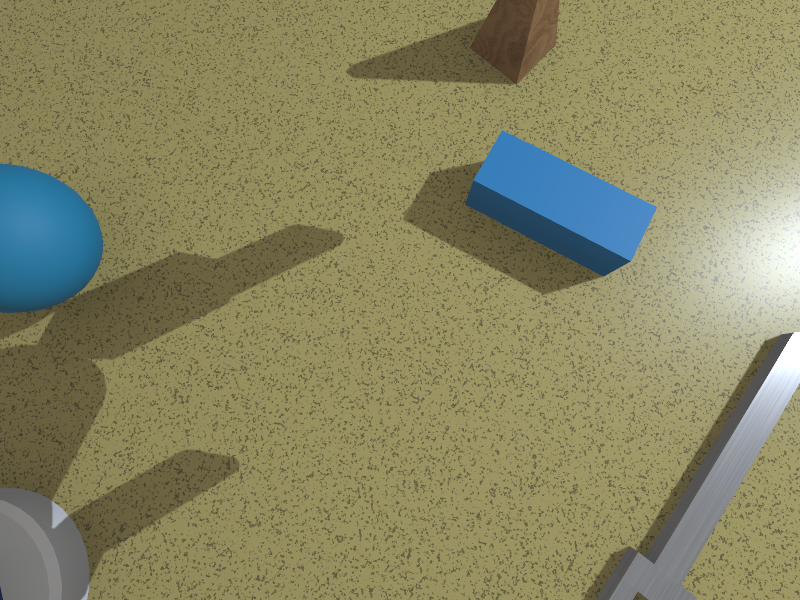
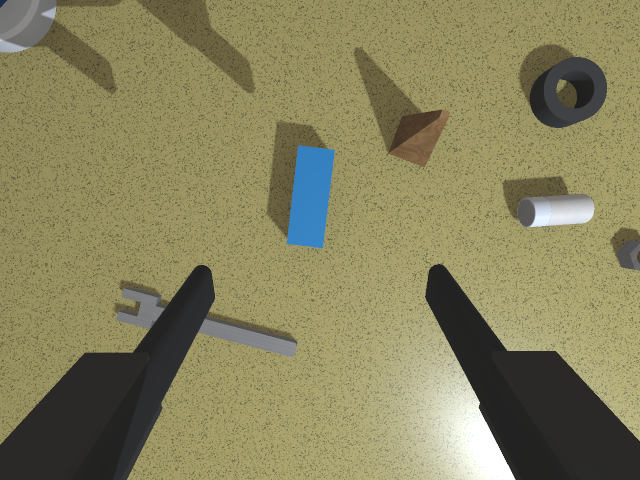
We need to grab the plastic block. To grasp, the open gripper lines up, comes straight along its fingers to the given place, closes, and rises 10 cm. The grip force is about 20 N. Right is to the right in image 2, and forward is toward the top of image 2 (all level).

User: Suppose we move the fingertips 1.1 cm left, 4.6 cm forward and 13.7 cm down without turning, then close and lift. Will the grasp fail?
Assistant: No.

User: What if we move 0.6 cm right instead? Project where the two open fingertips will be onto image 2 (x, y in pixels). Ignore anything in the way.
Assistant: (226, 283) and (438, 283)

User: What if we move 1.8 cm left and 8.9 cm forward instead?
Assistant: (169, 87) and (388, 86)

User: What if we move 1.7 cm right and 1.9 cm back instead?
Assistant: (250, 324) and (461, 324)

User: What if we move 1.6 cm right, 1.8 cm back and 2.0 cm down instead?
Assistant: (257, 310) and (444, 310)

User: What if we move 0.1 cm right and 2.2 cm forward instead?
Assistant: (215, 237) and (428, 236)

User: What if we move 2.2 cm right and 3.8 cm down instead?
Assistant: (273, 271) and (443, 270)

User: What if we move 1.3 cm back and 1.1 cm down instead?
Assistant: (221, 304) and (418, 303)

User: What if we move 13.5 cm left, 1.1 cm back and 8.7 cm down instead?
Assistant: (65, 276) and (201, 276)
